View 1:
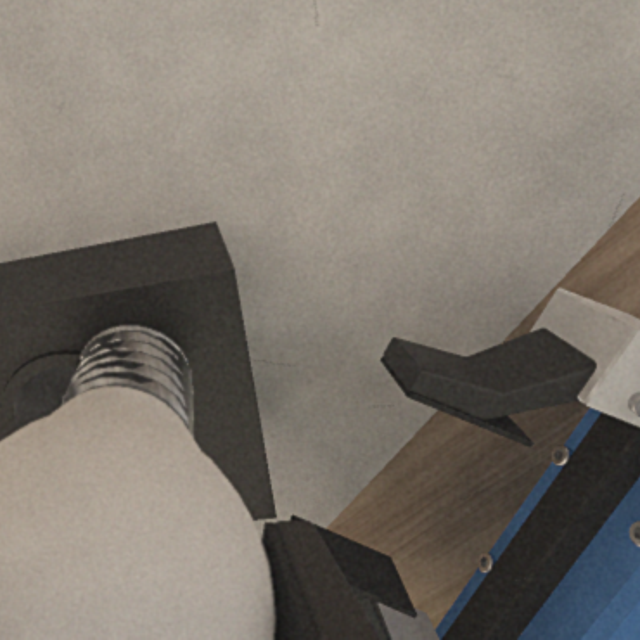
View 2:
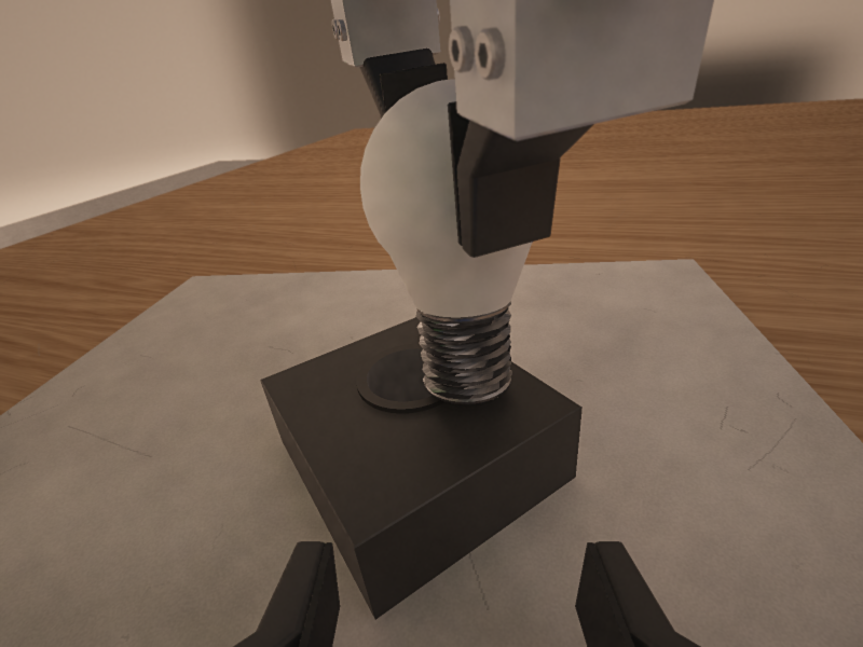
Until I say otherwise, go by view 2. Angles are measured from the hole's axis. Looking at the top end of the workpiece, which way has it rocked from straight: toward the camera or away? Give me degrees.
Away from the camera, 7°

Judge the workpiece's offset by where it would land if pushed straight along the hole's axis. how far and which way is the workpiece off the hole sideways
16.8 mm right

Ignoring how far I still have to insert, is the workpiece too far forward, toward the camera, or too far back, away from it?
It's too far forward.

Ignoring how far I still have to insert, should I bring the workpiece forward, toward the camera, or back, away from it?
I should bring it back.
